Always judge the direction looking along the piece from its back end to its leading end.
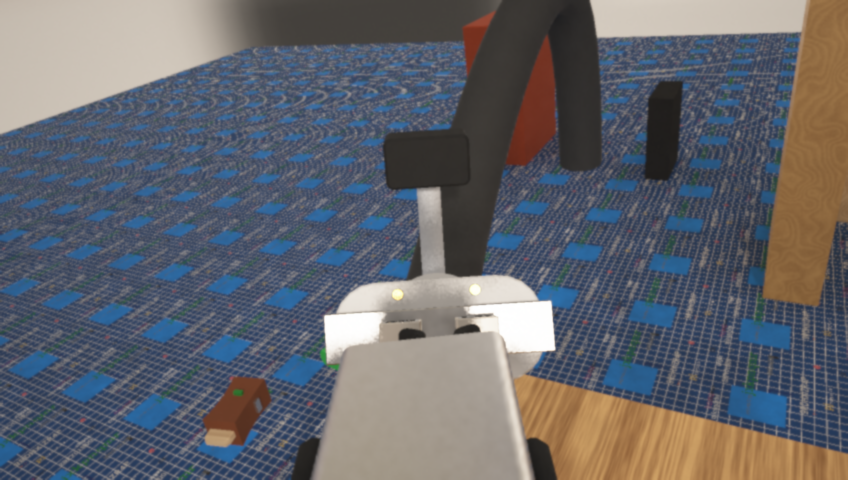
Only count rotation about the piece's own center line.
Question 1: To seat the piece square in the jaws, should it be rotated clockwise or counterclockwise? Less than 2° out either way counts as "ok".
clockwise
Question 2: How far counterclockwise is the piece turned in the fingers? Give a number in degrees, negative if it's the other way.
7.2
